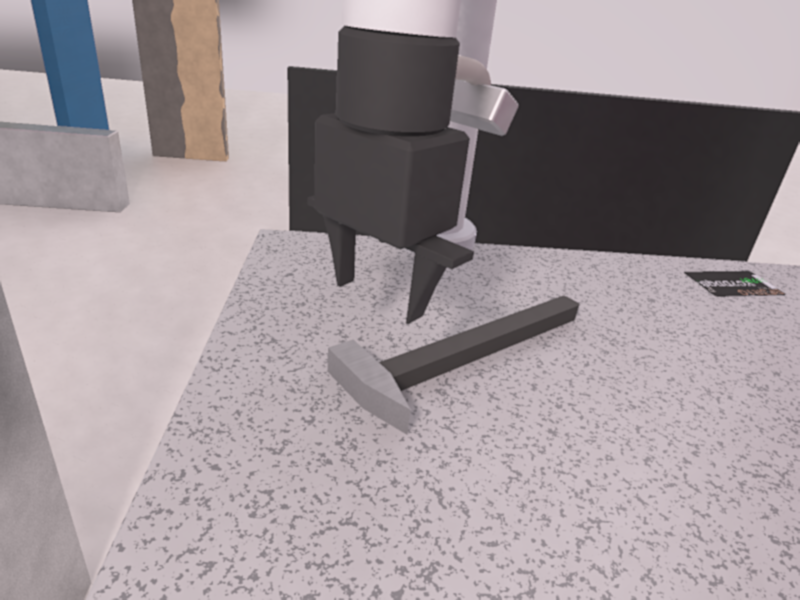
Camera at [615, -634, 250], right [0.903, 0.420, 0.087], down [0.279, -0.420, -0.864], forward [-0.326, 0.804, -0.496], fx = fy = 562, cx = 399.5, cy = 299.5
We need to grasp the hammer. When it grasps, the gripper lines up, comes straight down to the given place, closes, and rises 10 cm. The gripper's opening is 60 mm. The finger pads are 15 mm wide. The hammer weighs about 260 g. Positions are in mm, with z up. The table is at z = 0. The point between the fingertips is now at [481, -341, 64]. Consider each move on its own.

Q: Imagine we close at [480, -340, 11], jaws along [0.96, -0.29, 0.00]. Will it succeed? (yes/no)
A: yes

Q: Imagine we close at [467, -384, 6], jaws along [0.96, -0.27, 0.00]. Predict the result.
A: The fingers miss it, and close on air.

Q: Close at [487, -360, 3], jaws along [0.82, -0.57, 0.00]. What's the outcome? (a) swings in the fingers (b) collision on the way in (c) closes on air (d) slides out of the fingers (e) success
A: b

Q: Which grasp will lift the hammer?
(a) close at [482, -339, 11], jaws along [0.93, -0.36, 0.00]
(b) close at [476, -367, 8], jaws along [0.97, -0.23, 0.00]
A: (a)

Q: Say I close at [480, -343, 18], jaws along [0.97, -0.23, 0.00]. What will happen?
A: It slips out as the fingers close.

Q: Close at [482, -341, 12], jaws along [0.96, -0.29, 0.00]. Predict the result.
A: It's held firmly, and lifts cleanly.

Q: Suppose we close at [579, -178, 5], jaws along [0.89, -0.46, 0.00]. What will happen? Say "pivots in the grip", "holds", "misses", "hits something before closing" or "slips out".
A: pivots in the grip

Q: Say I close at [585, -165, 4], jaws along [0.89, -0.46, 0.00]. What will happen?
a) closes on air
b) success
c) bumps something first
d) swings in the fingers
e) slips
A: d

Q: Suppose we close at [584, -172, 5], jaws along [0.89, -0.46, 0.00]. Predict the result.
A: It swings in the fingers, since they grip too far from its center of mass.
